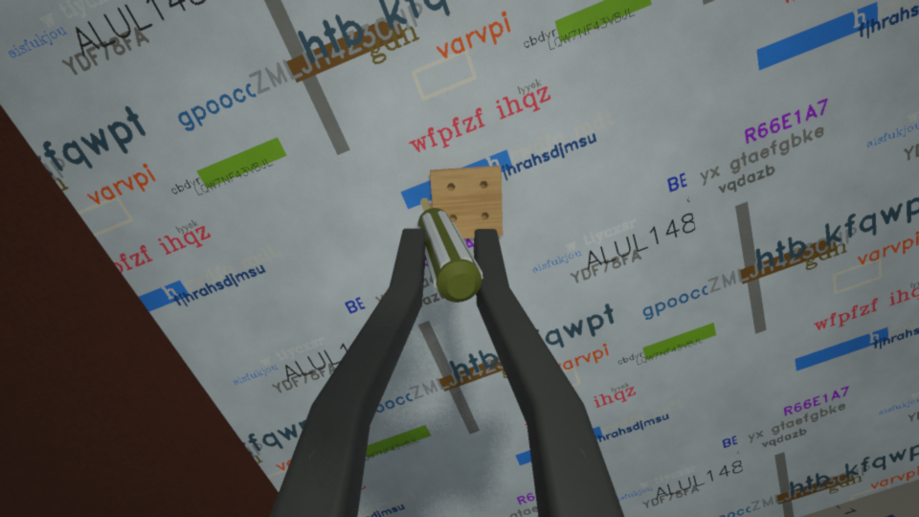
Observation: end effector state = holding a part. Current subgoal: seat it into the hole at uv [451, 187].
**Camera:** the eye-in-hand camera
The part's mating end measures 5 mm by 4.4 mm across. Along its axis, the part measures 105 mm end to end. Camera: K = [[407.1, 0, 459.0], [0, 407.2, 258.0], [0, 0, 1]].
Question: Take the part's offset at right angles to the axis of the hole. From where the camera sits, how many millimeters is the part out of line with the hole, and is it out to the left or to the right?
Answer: 15.9 mm, to the left
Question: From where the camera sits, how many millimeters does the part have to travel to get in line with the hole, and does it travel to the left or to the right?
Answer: 15.9 mm, to the right
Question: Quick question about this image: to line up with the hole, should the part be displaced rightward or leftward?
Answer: It should be displaced rightward.
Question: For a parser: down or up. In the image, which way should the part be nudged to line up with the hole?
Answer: up
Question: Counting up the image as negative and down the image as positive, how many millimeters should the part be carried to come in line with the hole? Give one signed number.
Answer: -2.6 mm
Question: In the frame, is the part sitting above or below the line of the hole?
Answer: Below
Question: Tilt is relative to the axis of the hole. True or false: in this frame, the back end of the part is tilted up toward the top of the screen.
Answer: False
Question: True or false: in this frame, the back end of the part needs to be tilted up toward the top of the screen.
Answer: True
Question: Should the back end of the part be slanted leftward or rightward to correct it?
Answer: It should be slanted leftward.
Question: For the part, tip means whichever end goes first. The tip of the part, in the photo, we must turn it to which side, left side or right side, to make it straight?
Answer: right
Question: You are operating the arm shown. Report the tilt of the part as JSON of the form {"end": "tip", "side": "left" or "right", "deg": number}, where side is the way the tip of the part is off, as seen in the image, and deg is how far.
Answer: {"end": "tip", "side": "left", "deg": 8.0}
